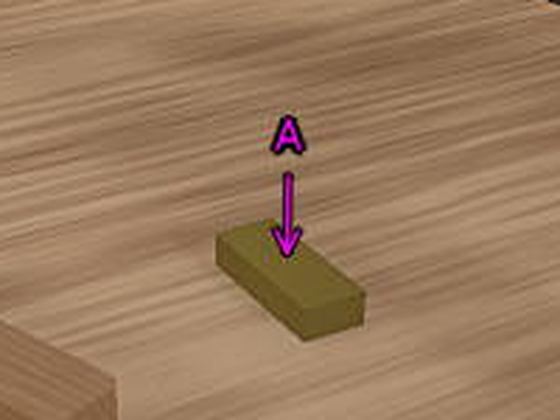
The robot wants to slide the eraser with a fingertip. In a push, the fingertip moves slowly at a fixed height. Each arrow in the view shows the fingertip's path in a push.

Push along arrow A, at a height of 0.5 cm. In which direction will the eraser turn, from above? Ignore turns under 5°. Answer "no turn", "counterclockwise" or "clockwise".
counterclockwise
